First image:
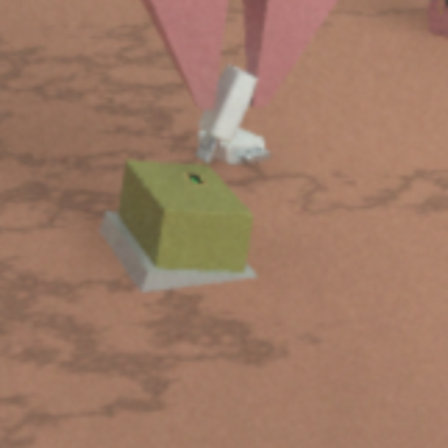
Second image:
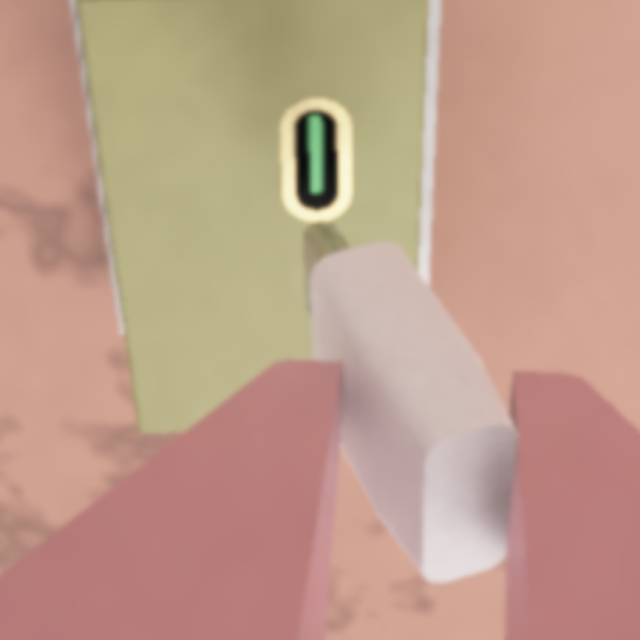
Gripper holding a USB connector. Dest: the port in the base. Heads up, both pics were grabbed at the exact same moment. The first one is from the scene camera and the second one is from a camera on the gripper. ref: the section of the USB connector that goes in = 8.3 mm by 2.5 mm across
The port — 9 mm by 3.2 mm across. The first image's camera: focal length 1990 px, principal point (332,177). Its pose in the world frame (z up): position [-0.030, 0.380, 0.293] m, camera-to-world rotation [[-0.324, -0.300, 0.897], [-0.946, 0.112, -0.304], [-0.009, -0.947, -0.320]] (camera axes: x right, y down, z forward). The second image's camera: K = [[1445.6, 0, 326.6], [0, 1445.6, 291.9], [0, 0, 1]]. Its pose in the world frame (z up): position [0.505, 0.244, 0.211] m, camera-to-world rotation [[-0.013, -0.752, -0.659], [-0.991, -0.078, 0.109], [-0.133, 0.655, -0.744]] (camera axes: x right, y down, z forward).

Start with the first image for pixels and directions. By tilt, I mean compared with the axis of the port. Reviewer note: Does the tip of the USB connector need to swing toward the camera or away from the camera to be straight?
The tip needs to swing 9.7° away from the camera.
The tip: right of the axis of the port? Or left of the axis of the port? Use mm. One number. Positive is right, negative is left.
+1.2
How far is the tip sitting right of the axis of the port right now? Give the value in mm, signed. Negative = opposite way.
+1.2
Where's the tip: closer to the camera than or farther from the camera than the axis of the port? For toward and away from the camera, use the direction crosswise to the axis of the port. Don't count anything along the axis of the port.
closer
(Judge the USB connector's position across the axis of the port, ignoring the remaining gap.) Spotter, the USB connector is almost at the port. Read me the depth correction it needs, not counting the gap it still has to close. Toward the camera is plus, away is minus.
-4.1 mm
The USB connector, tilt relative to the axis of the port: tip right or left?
left
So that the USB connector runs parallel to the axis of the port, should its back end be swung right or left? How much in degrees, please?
15.6° left
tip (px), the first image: (202,159)
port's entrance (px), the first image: (195,178)
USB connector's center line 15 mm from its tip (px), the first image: (226,106)
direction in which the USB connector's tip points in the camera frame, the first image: [-0.41, 0.91, 0.07]
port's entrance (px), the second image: (316,161)
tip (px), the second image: (319,266)
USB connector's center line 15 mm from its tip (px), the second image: (402,399)
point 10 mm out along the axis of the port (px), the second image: (322,251)
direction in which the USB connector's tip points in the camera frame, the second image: [-0.35, -0.56, 0.75]
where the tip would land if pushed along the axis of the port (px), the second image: (316,209)
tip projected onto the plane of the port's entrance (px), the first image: (199,183)
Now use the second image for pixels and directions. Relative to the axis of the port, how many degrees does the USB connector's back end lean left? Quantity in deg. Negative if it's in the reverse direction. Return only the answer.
-17.9
